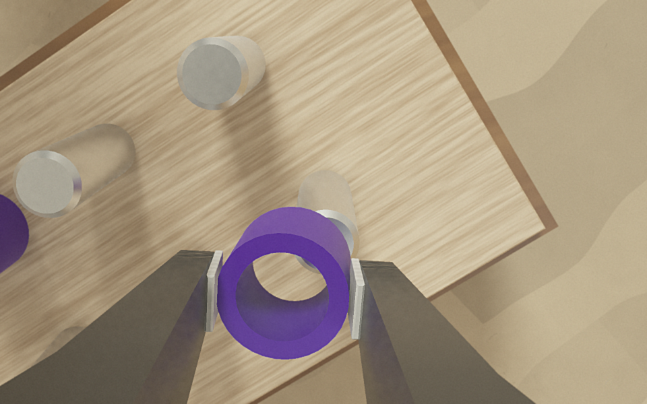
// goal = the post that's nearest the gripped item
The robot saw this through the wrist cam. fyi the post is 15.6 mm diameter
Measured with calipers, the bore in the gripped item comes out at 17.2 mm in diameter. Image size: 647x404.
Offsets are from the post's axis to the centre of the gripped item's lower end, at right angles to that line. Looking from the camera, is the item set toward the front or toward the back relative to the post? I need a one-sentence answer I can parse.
It is set toward the back.

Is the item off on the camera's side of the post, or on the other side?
the other side

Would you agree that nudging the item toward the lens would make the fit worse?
No

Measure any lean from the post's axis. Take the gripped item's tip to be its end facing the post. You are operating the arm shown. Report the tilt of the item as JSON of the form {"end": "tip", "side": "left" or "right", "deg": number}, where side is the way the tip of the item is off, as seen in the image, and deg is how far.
{"end": "tip", "side": "right", "deg": 3}

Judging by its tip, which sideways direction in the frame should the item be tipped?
Left

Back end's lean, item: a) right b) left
b

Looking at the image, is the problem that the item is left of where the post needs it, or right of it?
It's left of it.

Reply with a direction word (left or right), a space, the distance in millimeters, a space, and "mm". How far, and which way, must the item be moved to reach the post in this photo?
right 6.9 mm

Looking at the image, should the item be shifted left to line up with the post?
No
